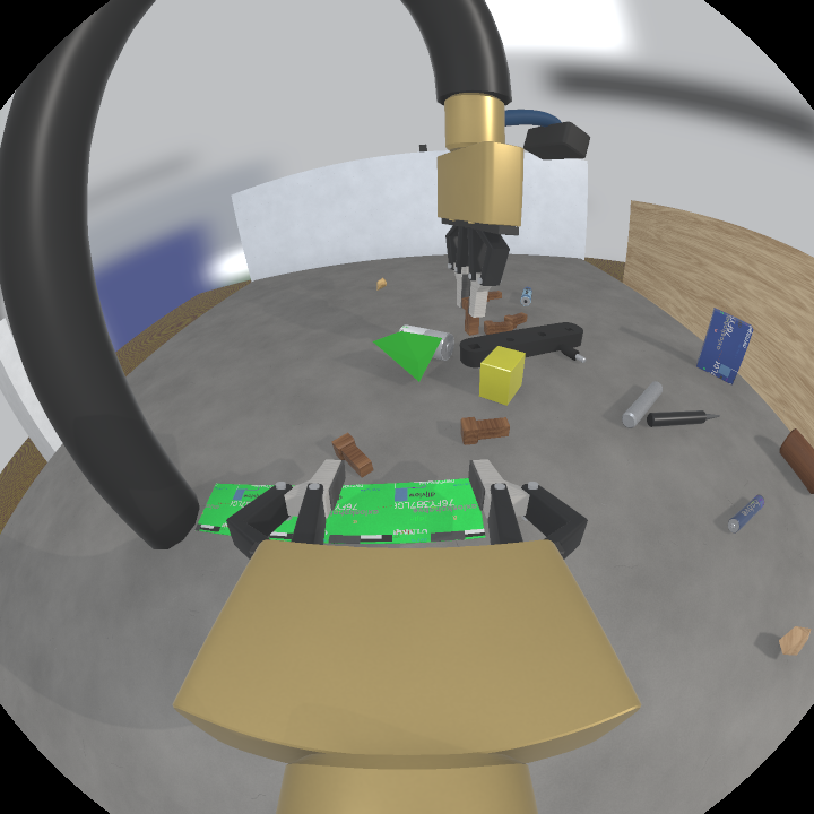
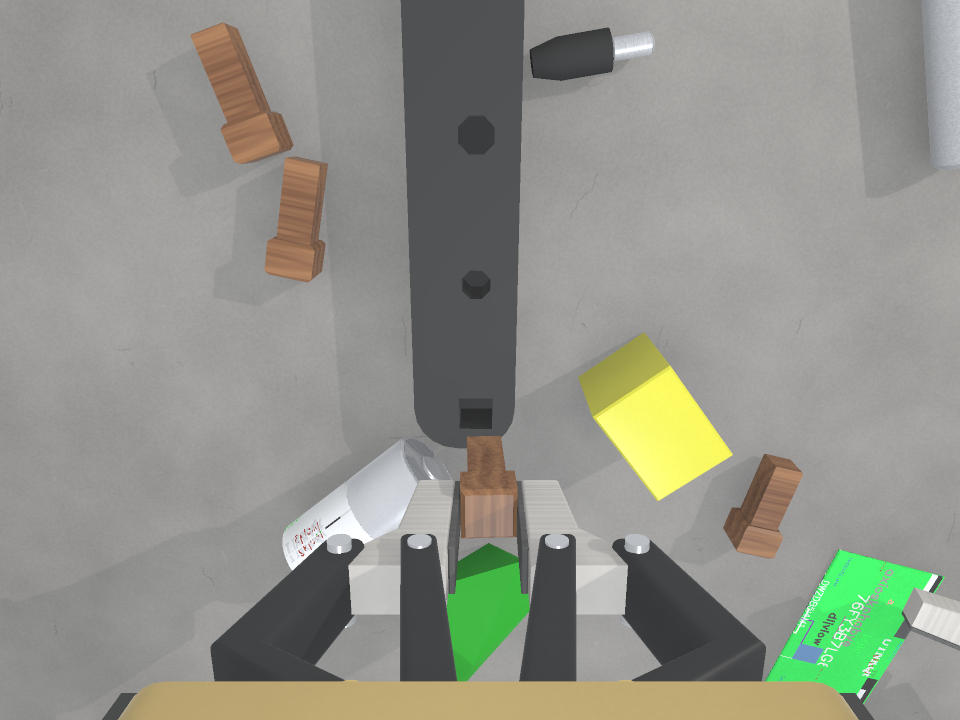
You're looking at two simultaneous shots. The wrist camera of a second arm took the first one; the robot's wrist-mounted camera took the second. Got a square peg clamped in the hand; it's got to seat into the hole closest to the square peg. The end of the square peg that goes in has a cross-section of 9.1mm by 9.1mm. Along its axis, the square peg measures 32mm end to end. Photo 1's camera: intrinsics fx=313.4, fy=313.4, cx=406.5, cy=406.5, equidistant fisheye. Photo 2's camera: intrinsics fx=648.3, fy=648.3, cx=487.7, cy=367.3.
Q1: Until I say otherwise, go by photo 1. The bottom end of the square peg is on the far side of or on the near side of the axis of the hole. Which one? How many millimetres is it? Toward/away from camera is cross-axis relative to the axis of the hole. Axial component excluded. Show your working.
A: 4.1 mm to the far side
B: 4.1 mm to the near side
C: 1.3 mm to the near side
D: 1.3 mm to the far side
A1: Photo 1: leading end at [471, 332], hole at [474, 346]
Photo 2: leading end at [483, 451], hole at [475, 413]
Let g be the gap along the axis, d the offset away from photo 1's camera, and s the offset to the right in photo 1
s ≈ -2.6 mm
In photo 1 it looks 11.9 mm out along the axis: 0.89 g + 0.46 d = 11.9
In photo 2 it looks 2.7 mm across the axis (right is positive): -0.92 d + 0.4 s = 2.7
Solving: g = 15.5 mm, d = -4.1 mm
Answer: B
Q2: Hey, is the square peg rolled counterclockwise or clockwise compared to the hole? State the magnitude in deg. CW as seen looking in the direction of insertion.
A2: 0 deg
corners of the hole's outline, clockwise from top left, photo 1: [467, 345], [476, 343], [481, 347], [472, 349]
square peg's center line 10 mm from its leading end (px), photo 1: [471, 322]
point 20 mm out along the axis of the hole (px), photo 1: [474, 326]
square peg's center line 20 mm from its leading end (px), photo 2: [487, 489]
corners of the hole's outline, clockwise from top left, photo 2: [459, 398], [492, 398], [492, 428], [459, 428]
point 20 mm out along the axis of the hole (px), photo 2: [474, 445]
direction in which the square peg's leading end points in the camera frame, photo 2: [-0.04, -0.34, 0.94]
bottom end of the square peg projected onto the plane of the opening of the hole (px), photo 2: [484, 426]
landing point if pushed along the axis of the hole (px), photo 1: [471, 348]
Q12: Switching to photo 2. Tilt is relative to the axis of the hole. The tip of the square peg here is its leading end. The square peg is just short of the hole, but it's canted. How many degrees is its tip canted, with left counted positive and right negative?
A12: +2°
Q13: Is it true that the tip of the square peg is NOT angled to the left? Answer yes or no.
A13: no
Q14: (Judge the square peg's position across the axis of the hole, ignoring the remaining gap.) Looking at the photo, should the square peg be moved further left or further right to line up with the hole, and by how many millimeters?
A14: Further left, 2.6 mm
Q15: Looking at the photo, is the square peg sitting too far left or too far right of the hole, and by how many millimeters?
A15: Too far right, 2.6 mm
